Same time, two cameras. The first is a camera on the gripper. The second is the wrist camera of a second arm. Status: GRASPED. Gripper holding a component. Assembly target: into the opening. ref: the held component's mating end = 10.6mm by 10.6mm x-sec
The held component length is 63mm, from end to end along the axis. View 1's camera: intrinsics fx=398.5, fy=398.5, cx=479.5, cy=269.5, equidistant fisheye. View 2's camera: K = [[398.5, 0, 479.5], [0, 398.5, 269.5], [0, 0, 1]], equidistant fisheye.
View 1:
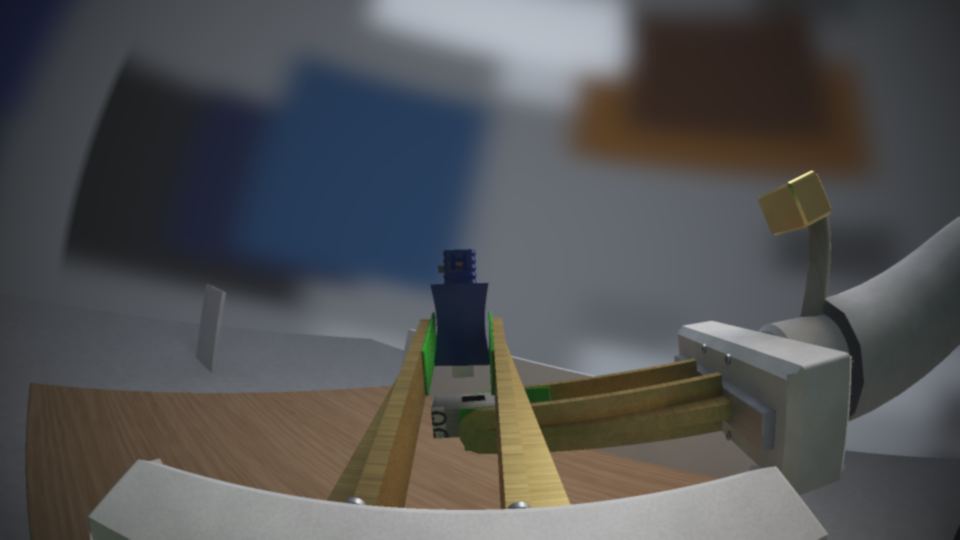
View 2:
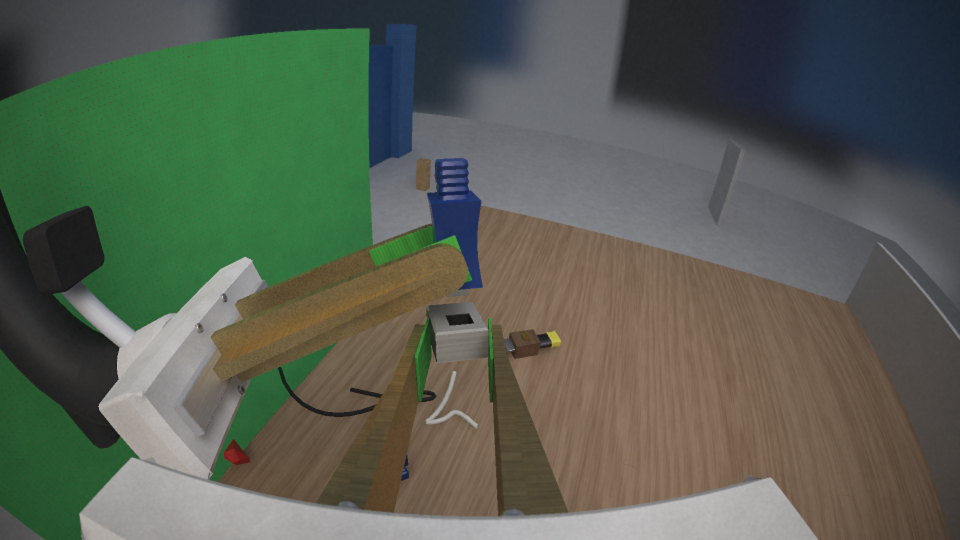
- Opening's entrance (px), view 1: [473, 398]
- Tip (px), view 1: [463, 374]
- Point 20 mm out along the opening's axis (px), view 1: [470, 360]
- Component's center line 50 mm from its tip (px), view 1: [460, 276]
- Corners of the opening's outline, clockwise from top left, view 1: [462, 396], [483, 394], [485, 400], [462, 401]
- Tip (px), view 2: [456, 291]
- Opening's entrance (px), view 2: [459, 319]
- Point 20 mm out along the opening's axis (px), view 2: [459, 280]
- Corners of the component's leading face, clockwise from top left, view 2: [444, 288], [464, 286], [468, 295], [446, 297]
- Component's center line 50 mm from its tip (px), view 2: [452, 188]
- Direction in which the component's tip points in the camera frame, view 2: [0.02, 0.93, 0.36]
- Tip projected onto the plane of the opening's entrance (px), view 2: [456, 316]
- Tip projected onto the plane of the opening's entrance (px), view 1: [465, 399]
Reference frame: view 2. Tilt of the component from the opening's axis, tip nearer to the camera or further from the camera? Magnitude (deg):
Further, 2.4 degrees
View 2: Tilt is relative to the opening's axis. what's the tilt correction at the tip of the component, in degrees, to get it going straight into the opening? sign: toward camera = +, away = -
+2.4°
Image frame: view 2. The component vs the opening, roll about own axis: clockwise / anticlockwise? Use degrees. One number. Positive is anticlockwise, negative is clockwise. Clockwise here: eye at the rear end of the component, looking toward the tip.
-3.4
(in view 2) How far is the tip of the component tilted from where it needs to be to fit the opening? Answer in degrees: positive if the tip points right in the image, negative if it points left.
+1.9°
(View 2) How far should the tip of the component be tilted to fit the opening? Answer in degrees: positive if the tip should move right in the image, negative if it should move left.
-1.9°
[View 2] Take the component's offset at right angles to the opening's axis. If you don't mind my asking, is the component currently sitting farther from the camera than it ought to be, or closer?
farther
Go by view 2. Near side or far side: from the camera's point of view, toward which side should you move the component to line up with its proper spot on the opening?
Near side
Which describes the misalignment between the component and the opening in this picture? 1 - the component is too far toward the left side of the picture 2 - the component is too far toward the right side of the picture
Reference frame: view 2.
1
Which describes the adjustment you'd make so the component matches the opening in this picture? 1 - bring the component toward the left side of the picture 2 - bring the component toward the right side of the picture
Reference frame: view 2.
2
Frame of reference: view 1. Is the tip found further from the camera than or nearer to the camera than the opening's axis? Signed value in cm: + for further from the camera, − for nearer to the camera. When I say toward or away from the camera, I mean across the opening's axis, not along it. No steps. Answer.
-0.1
